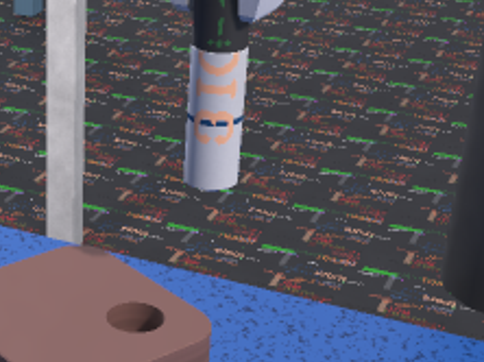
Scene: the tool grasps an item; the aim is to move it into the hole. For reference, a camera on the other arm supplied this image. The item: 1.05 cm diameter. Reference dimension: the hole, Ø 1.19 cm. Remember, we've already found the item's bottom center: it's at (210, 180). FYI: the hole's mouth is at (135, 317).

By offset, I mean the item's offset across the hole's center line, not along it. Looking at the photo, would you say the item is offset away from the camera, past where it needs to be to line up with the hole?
Yes
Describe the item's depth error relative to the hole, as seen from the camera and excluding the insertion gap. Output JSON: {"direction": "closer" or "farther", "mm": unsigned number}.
{"direction": "farther", "mm": 7.8}
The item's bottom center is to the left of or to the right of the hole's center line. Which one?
right
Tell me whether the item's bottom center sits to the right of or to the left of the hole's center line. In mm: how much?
13.3 mm right
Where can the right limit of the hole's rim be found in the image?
(164, 319)
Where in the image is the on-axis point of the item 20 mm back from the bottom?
(217, 82)
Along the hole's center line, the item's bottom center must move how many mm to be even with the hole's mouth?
27.5 mm
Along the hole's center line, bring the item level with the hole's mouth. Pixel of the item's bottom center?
(201, 301)
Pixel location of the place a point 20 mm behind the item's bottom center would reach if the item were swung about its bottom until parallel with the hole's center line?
(217, 83)
